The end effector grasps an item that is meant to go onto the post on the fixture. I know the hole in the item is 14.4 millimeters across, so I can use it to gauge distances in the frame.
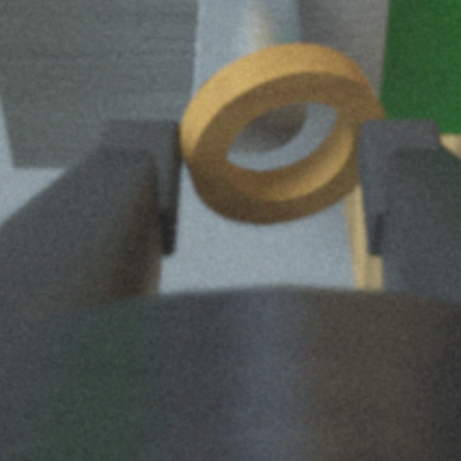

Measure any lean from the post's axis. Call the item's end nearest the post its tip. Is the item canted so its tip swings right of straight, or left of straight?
Left
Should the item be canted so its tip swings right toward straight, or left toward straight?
Right
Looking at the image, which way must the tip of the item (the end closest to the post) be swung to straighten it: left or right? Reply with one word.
right
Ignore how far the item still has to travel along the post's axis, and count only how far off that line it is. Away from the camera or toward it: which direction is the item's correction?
Away from the camera.
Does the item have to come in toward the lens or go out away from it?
out
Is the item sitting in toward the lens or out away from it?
in
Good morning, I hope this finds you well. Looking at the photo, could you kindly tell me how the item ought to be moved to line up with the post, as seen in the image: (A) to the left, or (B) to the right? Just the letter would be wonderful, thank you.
A
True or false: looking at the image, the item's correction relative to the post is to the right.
False
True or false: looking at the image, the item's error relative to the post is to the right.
True
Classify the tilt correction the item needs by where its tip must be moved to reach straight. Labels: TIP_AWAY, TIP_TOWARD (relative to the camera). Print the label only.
TIP_AWAY
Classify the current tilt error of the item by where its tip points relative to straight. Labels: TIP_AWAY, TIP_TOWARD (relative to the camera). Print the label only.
TIP_TOWARD
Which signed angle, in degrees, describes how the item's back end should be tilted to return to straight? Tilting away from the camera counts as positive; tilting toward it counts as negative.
-1.6°
